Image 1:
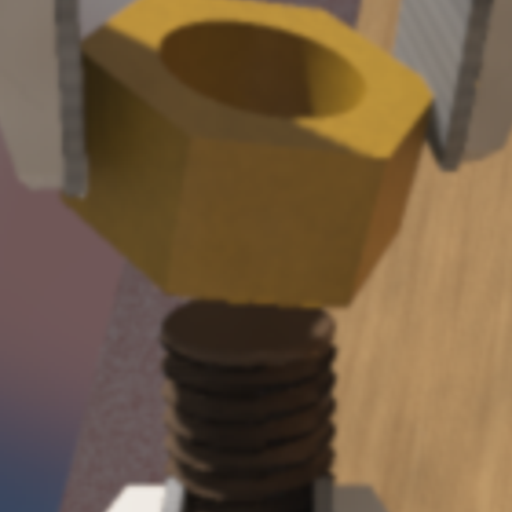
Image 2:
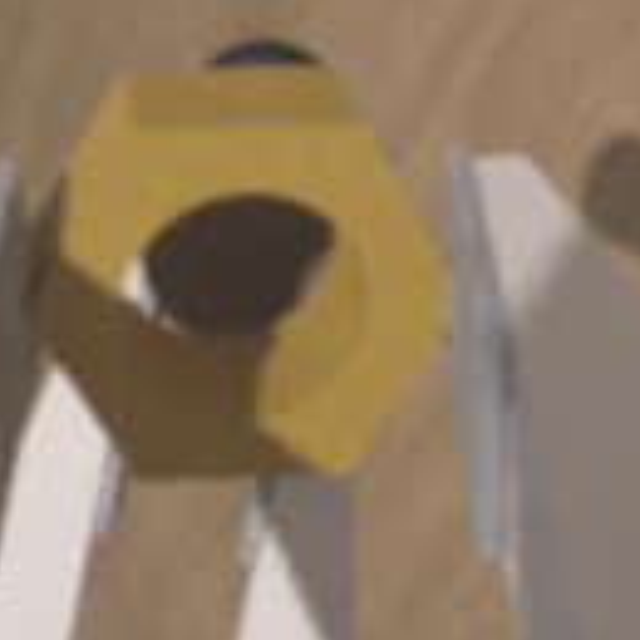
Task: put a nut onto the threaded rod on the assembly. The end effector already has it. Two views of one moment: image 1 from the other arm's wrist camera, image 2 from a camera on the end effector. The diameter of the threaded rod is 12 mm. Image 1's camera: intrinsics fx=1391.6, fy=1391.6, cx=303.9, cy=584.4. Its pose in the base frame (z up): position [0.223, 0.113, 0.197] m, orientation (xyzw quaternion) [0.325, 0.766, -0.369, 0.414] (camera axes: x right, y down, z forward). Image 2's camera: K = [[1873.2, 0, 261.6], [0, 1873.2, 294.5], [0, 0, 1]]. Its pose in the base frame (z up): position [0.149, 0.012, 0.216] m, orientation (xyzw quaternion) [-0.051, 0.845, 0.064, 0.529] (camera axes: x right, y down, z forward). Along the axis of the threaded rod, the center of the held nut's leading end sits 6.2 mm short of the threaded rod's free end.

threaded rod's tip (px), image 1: (248, 320)
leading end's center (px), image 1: (234, 220)
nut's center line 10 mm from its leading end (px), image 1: (263, 70)
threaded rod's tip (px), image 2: (236, 247)
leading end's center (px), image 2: (223, 235)
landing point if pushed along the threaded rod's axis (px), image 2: (227, 221)
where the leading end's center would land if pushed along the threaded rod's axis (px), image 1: (236, 312)
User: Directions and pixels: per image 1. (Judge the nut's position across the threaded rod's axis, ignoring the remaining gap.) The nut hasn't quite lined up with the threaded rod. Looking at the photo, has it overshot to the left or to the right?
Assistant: It has overshot to the left.
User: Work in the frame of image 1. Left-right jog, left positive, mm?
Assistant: -1 mm
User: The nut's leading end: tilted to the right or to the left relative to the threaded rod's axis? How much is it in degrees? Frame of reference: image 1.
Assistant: 10.8° left
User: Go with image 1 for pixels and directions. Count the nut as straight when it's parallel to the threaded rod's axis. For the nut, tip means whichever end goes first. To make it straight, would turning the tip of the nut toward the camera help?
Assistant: Yes
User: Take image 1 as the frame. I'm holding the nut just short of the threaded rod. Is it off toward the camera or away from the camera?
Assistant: It's off away from the camera.
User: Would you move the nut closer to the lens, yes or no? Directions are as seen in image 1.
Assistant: Yes
